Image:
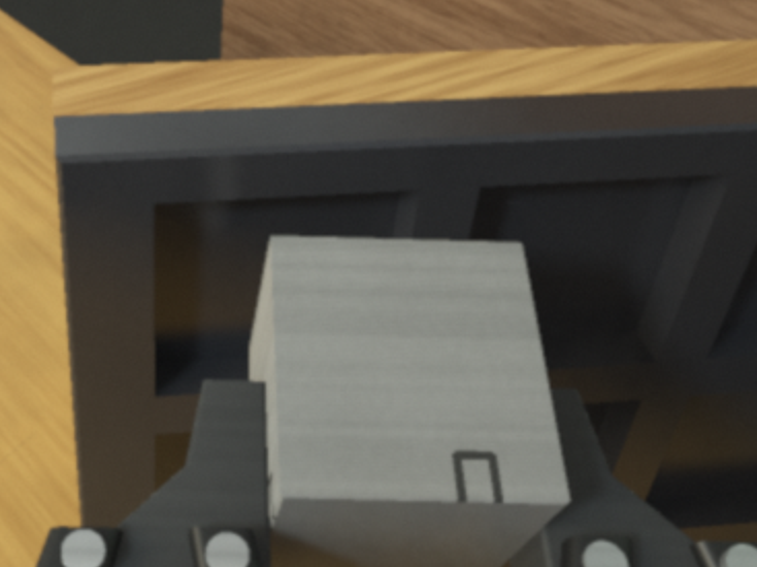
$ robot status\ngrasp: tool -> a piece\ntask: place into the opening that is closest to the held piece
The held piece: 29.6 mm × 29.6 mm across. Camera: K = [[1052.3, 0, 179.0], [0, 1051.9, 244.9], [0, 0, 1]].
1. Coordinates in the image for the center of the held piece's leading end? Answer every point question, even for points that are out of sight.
(373, 299)
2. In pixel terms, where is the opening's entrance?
(279, 299)
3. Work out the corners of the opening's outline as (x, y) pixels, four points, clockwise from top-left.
(153, 203), (420, 189), (385, 381), (154, 397)
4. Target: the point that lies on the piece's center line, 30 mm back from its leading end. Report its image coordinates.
(394, 528)
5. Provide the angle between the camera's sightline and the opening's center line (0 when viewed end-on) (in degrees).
42 degrees
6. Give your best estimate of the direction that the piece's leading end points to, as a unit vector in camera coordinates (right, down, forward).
[0.01, -0.85, 0.53]
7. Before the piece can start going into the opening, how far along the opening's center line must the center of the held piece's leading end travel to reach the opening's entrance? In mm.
12 mm
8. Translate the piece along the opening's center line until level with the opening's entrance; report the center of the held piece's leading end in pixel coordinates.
(350, 241)
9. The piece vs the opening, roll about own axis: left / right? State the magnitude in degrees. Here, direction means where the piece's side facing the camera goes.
0 degrees
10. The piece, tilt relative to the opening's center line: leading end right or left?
right
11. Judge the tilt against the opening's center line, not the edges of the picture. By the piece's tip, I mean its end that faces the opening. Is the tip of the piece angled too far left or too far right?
Too far right
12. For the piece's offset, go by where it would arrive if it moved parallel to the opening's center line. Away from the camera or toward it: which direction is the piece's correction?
Away from the camera.
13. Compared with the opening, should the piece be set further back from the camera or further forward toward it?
Further back
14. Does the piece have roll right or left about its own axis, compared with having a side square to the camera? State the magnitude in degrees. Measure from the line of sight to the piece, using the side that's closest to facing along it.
right, 13 degrees
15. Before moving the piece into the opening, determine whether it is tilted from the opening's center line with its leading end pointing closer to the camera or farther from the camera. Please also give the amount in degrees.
closer, 17 degrees
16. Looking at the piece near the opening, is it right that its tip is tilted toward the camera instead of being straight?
Yes
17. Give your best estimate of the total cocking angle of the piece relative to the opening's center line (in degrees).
21 degrees
